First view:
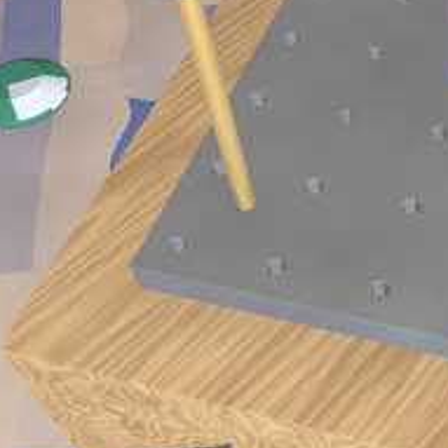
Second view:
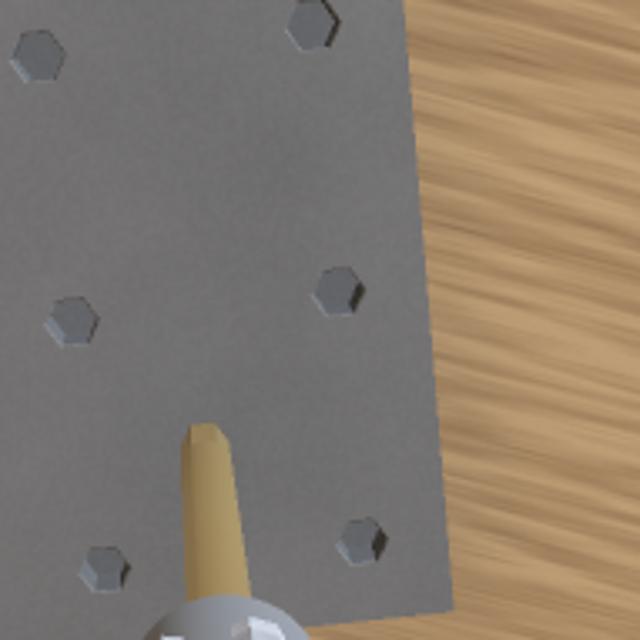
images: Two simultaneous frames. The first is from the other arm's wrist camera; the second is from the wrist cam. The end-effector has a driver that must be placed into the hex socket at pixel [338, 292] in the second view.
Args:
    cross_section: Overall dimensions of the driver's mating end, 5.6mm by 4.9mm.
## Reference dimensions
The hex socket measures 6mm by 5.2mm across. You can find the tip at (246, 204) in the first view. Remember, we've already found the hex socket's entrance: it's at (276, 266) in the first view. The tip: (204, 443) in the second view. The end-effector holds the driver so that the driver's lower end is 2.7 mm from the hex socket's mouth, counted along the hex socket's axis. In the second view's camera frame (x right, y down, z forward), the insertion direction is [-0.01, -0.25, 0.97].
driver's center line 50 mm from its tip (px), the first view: (208, 68)
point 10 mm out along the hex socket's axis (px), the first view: (270, 244)
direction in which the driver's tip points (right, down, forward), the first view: [0.04, 0.56, 0.83]
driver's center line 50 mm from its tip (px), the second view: (216, 576)
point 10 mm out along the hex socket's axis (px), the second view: (345, 307)
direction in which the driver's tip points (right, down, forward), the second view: [-0.02, -0.24, 0.97]
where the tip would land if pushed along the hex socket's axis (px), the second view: (204, 438)
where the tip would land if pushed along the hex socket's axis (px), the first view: (248, 210)
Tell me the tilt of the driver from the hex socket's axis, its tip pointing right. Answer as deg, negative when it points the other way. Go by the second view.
-0.5
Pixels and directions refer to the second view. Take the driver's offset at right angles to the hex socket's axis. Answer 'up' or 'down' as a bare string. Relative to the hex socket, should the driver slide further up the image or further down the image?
up
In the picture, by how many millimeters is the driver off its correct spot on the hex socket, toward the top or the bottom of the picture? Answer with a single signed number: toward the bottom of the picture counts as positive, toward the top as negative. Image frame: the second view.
+17 mm
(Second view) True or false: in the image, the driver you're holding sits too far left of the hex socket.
True
